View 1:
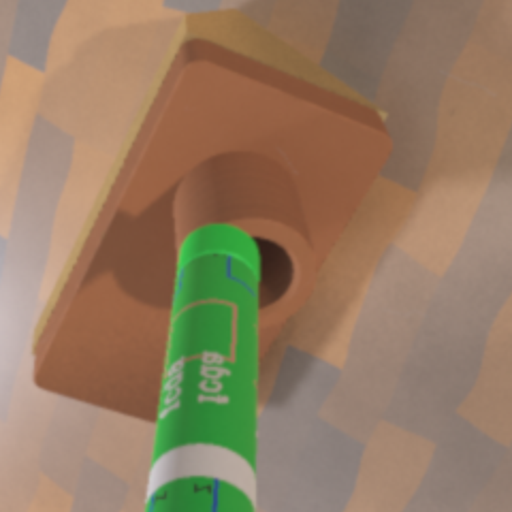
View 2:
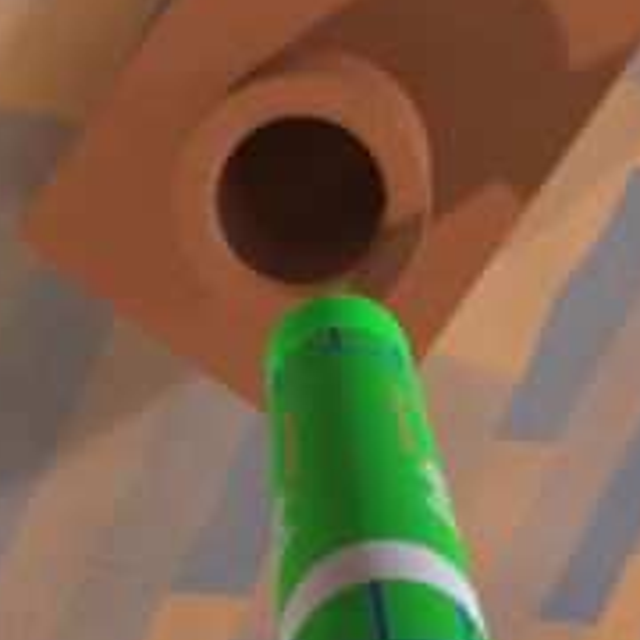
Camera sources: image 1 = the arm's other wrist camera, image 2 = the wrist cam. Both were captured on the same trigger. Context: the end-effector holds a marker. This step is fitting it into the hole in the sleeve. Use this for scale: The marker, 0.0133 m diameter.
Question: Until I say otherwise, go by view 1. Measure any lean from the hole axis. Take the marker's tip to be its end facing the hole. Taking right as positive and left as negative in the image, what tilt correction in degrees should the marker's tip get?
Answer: -5.8°

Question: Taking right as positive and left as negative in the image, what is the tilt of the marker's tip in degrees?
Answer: 5.8°

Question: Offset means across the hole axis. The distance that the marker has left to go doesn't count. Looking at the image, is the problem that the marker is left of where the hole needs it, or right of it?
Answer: It's left of it.

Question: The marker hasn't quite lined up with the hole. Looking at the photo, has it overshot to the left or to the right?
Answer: It has overshot to the left.

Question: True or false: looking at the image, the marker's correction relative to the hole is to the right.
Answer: True

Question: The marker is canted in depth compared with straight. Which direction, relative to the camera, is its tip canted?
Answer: Away from the camera

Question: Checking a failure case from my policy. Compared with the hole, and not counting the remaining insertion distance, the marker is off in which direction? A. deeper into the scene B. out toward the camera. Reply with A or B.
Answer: B
